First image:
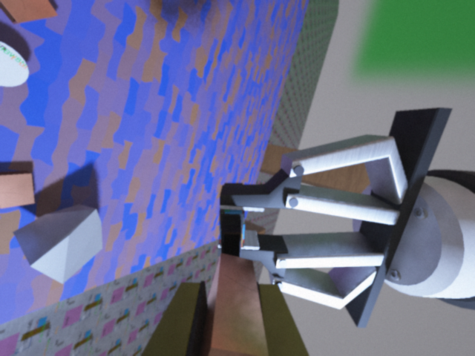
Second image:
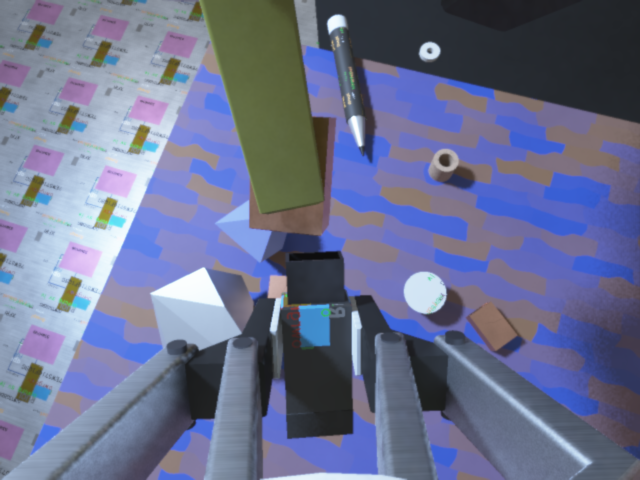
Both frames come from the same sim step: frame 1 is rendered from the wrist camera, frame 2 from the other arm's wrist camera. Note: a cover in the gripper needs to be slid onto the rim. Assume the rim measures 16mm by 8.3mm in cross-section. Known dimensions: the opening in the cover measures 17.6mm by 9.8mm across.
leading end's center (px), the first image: (230, 278)
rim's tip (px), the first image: (231, 248)
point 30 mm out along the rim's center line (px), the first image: (227, 330)
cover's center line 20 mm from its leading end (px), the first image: (228, 336)
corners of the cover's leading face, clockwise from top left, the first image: (220, 252), (252, 259), (238, 302), (208, 296)
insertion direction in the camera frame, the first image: [0.00, -0.29, 0.96]
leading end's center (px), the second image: (290, 227)
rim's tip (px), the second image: (314, 256)
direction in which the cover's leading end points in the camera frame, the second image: [-0.06, 0.96, 0.28]
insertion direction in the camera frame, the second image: [0.03, 0.96, 0.27]
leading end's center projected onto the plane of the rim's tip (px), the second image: (291, 257)
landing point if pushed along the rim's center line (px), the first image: (230, 261)
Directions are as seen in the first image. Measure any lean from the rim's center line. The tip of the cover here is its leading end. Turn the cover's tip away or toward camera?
toward
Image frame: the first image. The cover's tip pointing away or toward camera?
away
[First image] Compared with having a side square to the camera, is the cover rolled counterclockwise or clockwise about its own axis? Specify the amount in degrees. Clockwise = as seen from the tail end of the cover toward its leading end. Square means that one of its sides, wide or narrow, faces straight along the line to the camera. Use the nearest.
clockwise, 13.8°
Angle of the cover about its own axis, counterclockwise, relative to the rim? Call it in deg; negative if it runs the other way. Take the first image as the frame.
-14.5
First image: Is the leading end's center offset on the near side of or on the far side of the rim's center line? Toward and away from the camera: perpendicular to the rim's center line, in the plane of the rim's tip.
far side
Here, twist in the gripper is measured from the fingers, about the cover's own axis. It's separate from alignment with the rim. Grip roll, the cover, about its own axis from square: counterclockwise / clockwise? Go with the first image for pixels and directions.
clockwise
